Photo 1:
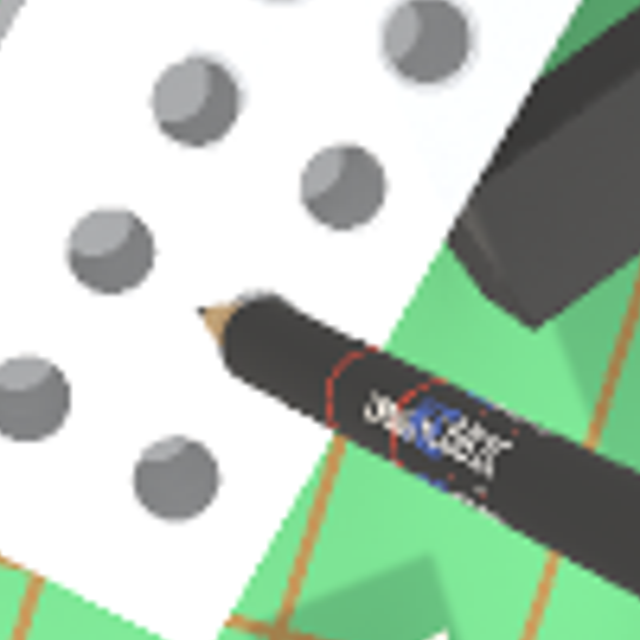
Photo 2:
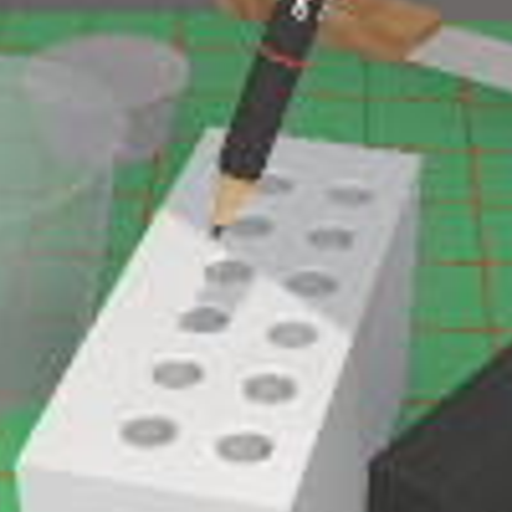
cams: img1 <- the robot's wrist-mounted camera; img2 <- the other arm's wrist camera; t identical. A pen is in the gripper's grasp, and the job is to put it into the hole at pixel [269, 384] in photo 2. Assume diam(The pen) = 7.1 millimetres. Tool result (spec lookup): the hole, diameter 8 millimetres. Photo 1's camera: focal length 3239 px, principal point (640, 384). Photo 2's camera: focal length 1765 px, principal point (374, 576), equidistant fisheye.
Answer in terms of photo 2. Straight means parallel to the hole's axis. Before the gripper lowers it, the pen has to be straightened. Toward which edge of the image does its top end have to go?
Left
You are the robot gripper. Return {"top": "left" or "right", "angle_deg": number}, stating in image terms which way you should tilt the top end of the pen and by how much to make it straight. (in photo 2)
{"top": "left", "angle_deg": 17}
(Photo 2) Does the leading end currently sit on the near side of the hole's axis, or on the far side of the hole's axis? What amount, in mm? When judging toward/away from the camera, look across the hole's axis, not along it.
3.4 mm to the far side
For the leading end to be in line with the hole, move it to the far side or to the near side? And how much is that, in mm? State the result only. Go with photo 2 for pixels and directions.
3.4 mm to the near side
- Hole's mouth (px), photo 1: (260, 333)
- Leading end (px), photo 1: (200, 310)
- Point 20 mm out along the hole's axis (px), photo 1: (284, 365)
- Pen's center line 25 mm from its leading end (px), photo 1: (320, 371)
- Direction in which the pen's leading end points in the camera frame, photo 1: [-0.48, -0.21, 0.85]
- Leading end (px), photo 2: (213, 240)
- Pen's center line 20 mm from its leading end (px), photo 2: (252, 131)
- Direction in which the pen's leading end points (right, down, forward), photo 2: [-0.34, 0.69, 0.63]
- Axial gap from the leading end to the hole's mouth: 25.6 mm
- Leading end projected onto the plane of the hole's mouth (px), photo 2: (214, 372)
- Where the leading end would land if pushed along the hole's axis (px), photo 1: (176, 275)
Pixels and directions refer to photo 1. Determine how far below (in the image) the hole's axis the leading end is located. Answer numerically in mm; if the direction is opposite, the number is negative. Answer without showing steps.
-5.6
